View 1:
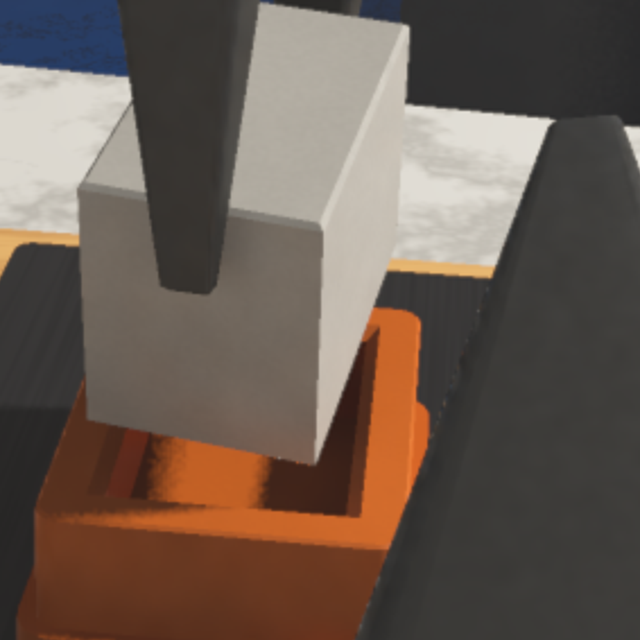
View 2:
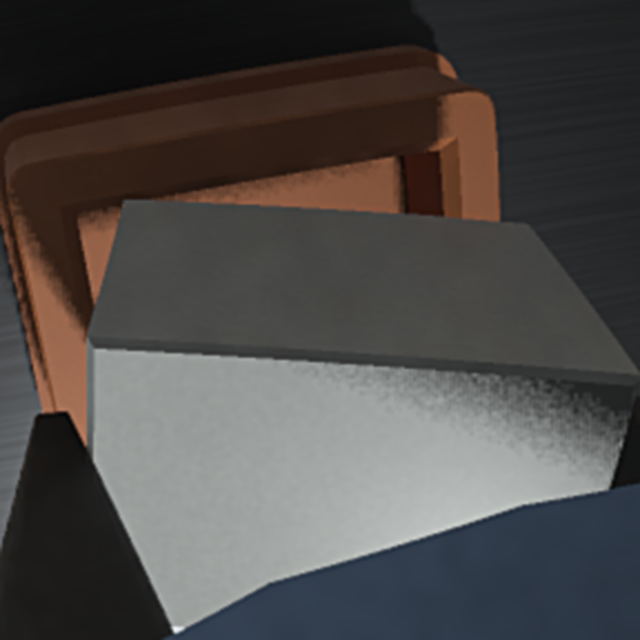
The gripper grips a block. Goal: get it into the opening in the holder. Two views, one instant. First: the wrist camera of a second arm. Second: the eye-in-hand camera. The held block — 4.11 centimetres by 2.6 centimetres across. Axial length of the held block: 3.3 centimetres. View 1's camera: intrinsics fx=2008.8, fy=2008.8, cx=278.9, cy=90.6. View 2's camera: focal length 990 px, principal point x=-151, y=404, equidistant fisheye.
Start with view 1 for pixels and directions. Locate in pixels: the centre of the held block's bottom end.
x=251, y=330

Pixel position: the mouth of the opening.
x=245, y=402

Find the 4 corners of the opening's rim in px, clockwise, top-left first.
x=160, y=313, x=367, y=330, x=346, y=508, x=103, y=487

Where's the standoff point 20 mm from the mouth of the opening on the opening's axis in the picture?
x=251, y=249

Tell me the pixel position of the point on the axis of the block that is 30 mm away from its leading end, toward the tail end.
x=253, y=118

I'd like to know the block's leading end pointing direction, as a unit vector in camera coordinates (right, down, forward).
[-0.02, 0.84, 0.54]

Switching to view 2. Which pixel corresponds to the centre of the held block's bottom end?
x=320, y=328

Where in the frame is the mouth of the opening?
x=282, y=298

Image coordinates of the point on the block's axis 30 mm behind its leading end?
x=349, y=495

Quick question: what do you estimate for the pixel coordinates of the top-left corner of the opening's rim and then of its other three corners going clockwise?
x=77, y=218, x=445, y=153, x=452, y=372, x=117, y=436

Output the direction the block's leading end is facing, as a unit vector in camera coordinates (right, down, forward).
[0.33, -0.49, 0.81]

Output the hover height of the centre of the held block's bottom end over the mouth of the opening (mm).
8.7 mm

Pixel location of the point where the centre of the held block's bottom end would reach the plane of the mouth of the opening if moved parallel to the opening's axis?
x=297, y=296

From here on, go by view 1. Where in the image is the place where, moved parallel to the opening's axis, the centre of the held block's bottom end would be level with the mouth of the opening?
x=248, y=395

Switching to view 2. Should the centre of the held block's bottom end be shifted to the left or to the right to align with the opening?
Left

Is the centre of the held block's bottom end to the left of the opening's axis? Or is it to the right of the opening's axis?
Right

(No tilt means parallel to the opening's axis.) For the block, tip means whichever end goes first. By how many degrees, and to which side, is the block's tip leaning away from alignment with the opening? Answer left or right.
12 degrees, right

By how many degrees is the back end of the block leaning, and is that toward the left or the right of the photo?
12°, toward the left.

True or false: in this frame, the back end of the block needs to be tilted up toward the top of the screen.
True

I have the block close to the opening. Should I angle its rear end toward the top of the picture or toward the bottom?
Top

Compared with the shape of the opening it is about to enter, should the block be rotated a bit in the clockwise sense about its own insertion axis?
No

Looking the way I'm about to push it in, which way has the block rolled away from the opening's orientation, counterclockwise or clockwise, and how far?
Clockwise, 9°.
